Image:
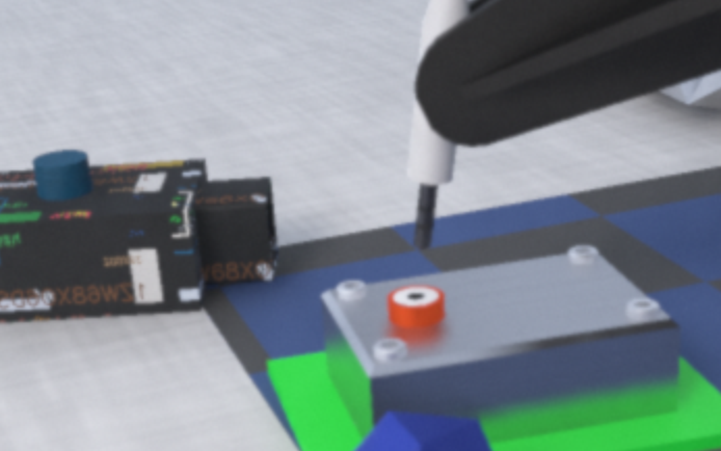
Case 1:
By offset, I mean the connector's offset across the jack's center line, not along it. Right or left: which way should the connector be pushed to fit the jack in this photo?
It should be pushed to the left.

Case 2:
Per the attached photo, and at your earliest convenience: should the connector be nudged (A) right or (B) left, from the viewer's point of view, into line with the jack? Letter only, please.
B

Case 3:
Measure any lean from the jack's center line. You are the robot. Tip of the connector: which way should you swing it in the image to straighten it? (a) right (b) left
a
